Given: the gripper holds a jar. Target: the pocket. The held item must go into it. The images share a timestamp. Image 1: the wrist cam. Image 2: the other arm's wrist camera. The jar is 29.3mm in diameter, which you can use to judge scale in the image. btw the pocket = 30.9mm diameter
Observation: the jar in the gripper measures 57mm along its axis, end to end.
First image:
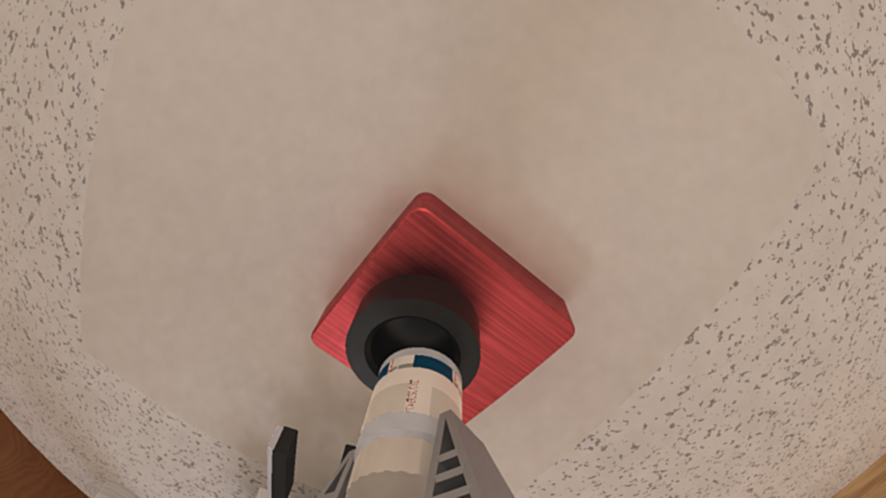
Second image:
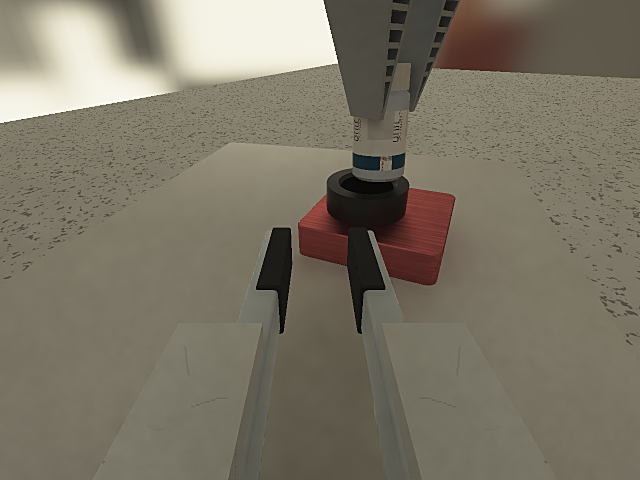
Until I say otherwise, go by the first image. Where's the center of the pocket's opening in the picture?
(411, 356)
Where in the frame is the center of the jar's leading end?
(420, 379)
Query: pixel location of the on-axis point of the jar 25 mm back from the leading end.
(413, 425)
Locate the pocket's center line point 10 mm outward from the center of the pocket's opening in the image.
(408, 374)
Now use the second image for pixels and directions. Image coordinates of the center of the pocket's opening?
(367, 181)
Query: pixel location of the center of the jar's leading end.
(377, 175)
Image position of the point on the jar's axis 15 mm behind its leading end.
(378, 149)
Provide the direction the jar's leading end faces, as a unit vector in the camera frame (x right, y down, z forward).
[0.04, 0.90, 0.44]
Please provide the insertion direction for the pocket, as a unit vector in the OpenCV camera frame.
[0.02, 0.84, 0.55]
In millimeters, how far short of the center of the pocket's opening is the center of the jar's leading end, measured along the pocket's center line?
6 mm
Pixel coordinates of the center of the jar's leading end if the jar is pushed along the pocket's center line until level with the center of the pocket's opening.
(376, 185)
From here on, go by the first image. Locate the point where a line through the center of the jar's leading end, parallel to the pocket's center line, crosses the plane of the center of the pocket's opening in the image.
(421, 369)
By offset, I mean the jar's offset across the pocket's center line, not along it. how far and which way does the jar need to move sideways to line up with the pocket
4 mm left
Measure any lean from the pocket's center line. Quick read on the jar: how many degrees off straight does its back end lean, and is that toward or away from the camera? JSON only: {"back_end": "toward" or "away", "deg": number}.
{"back_end": "toward", "deg": 7}
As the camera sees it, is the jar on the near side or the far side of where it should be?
the far side
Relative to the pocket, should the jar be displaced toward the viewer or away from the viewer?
Toward the viewer
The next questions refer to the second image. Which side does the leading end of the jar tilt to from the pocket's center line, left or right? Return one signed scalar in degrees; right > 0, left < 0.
+2
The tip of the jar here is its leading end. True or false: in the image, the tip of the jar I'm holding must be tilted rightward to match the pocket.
False
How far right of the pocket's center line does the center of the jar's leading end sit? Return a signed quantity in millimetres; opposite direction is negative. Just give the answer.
+6
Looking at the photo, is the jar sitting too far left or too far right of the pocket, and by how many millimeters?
Too far right, 6 mm
